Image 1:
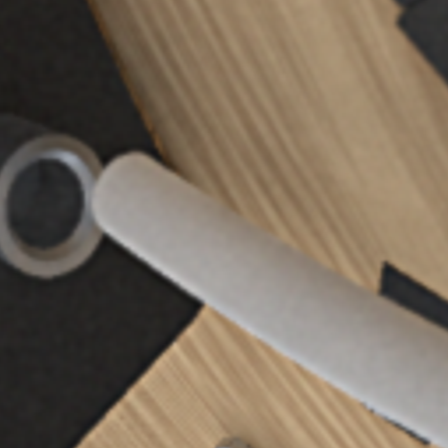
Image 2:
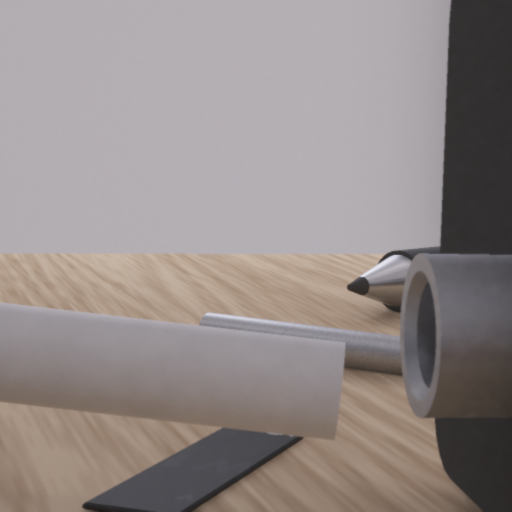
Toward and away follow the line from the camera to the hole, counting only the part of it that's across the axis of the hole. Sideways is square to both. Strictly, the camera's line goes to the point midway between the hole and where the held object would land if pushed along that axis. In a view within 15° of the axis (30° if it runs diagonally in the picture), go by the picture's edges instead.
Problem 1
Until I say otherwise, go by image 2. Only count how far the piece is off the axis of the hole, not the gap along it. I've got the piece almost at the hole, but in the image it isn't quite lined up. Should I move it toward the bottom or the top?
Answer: top
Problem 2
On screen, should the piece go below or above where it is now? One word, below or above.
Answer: above
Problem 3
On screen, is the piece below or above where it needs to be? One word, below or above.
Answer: below
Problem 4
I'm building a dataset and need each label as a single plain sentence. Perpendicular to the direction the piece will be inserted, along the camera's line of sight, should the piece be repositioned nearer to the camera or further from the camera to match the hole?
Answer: It should be repositioned nearer to the camera.
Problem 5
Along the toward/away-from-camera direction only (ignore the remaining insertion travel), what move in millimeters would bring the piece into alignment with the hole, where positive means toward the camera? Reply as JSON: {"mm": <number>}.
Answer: {"mm": 1.5}
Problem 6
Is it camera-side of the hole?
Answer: No.
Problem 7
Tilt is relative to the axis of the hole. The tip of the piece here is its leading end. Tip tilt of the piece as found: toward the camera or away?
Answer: As found, the tip is tilted 10° toward the camera.
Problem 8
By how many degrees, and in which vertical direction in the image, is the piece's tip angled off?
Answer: 6° down
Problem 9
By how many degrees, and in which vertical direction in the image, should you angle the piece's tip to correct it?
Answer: 6° up
